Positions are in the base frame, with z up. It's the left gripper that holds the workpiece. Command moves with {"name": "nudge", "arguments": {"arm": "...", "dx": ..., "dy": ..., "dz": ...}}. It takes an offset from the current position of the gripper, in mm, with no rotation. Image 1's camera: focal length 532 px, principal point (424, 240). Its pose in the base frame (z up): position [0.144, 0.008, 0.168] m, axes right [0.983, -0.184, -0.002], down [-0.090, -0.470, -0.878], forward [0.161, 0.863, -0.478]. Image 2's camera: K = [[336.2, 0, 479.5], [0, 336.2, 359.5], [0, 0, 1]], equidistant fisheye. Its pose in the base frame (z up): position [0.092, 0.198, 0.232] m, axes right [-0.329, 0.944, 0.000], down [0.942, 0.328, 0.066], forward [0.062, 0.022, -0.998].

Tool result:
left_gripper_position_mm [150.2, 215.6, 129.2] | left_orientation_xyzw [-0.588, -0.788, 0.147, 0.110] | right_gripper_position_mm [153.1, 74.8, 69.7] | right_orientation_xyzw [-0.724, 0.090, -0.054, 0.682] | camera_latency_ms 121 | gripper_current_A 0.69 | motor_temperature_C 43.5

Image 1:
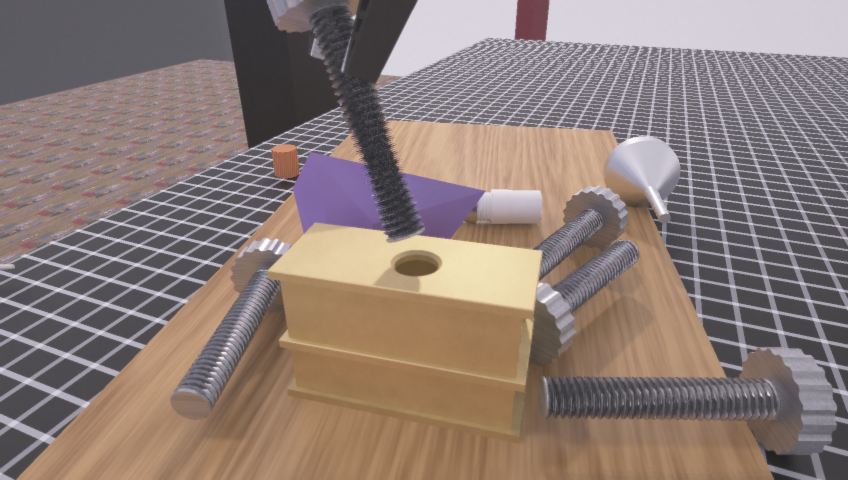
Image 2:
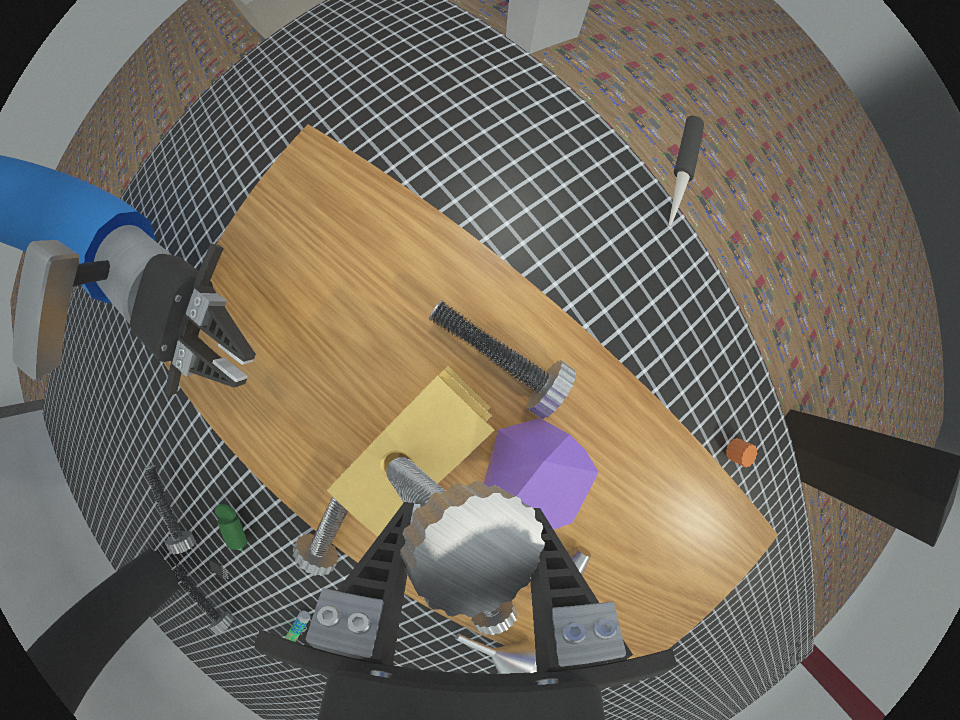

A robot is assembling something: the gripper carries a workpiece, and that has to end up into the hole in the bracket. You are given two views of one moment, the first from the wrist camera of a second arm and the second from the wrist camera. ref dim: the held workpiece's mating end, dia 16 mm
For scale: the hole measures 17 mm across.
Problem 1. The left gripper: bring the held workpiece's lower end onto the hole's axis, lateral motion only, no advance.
{"name": "nudge", "arguments": {"arm": "left", "dx": 3.2, "dy": -3.4, "dz": 0.0}}

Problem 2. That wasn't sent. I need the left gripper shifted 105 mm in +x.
{"name": "nudge", "arguments": {"arm": "left", "dx": 105.0, "dy": 0.0, "dz": 0.0}}
